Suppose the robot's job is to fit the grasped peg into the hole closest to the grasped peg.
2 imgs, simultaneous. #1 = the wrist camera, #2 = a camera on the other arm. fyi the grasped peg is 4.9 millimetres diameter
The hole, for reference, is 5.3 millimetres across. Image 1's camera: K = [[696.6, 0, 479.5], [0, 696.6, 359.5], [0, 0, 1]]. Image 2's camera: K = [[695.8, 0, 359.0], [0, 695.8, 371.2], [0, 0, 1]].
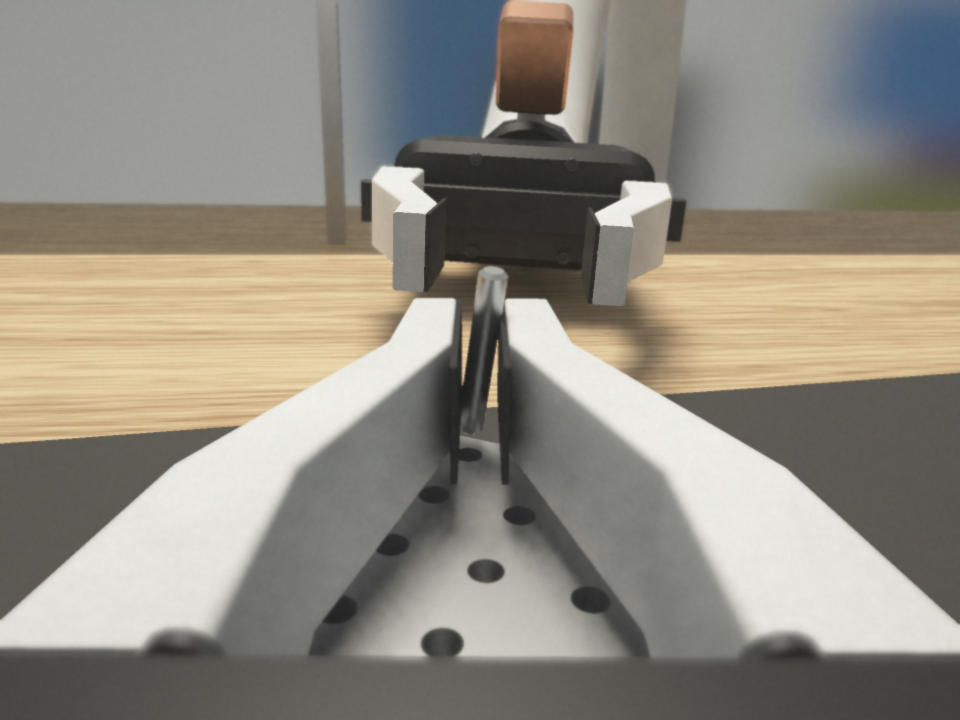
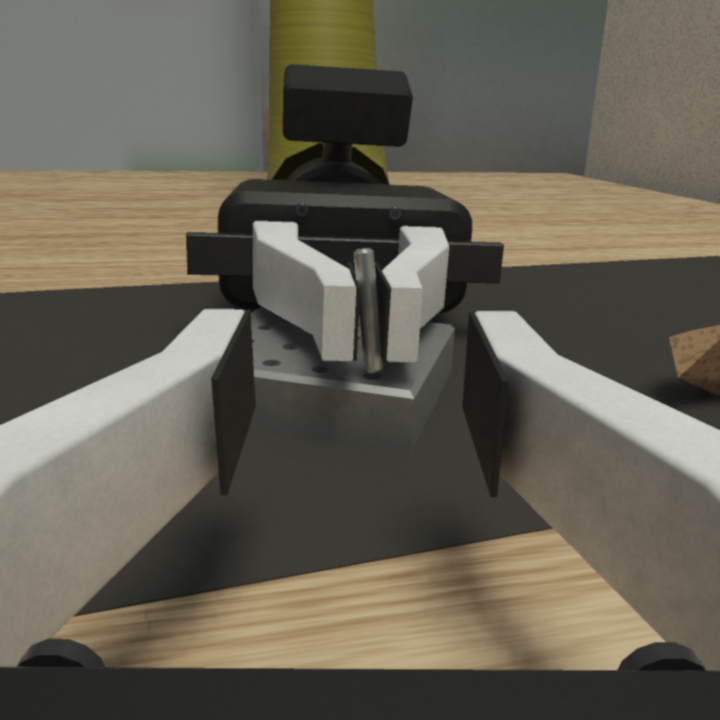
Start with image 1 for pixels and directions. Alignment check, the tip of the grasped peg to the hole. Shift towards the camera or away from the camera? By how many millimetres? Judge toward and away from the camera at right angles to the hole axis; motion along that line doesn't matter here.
towards, 4 mm
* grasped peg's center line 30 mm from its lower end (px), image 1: (492, 281)
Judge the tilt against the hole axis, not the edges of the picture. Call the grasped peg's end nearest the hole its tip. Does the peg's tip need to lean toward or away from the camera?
It needs to lean toward the camera.
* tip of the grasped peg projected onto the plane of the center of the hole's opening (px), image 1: (469, 443)
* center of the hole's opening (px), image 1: (468, 454)
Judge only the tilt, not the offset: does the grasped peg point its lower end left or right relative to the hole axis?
left
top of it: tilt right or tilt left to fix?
left
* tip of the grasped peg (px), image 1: (469, 429)
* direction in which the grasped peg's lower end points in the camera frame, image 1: [-0.13, 0.87, 0.47]
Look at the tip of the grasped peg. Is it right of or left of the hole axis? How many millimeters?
0 mm
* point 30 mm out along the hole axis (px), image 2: (376, 267)
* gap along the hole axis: 3 mm
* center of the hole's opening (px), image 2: (372, 376)
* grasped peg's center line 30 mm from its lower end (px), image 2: (364, 256)
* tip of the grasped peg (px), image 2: (373, 371)
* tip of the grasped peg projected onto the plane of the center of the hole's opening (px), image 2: (373, 381)
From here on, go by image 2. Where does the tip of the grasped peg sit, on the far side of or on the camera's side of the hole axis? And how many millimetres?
camera's side, 4 mm
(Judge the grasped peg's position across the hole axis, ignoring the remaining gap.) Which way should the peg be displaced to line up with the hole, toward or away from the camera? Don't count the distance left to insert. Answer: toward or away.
away
